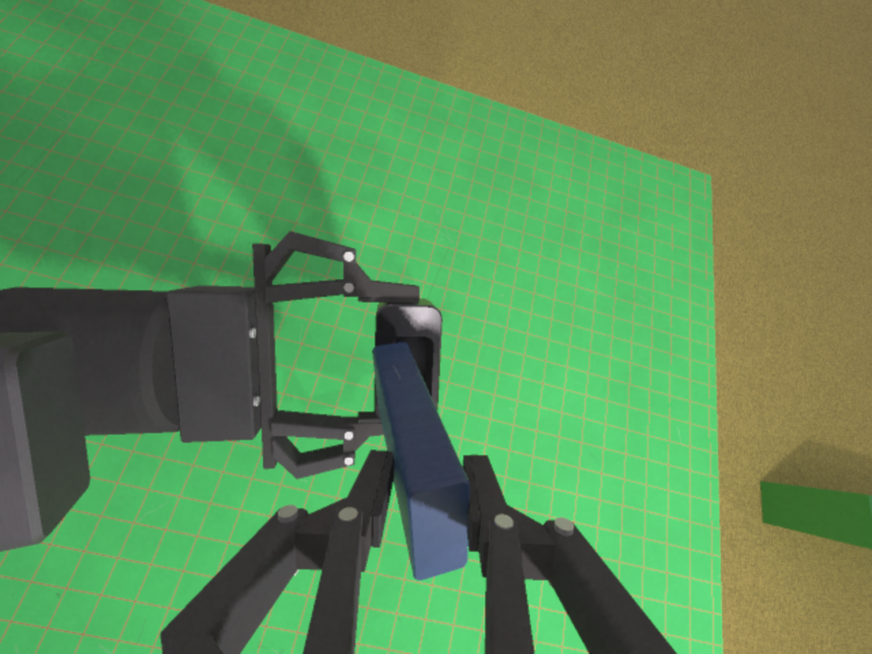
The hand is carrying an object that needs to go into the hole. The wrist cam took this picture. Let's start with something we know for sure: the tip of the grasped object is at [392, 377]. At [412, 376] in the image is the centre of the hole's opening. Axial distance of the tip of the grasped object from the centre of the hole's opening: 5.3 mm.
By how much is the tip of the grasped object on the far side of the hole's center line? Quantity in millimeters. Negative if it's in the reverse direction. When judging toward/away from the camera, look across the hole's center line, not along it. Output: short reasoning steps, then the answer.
Leading end at [392, 377], hole at [412, 376]
Gap along the axis ≈ 5.3 mm
Pushed straight in, it lands at [392, 373]
Its miss has a component of 5.1 px nearer to the camera
Scale that way ≈ 1.82 px/mm
Offset = 5.1 / 1.82 = 2.8 mm
Answer: -2.8
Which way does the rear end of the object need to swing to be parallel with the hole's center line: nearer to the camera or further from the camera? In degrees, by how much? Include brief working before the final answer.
If it were straight, the object would be seen about 19° from end-on
It's seen about 33° from end-on
Its rear end leans 33 - 19 = 14° further from the camera, so its leading end points nearer to the camera
Answer: Nearer, 14 deg
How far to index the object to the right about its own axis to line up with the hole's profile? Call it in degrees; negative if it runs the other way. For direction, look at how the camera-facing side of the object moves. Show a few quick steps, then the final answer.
Across its leading end, its midline runs from [376, 379] to [408, 374]
Matched to the hole, that would run from [376, 378] to [408, 376]
So it's rolled about 7° to the left
Answer: 7
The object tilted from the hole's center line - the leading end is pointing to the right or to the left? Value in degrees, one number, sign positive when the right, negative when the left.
-6
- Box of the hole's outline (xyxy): [390, 336, 434, 414]
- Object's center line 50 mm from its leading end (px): [413, 445]
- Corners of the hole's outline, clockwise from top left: [392, 336], [434, 336], [430, 413], [390, 414]
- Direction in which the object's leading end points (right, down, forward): [-0.27, -0.39, 0.88]
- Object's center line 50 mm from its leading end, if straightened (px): [394, 422]
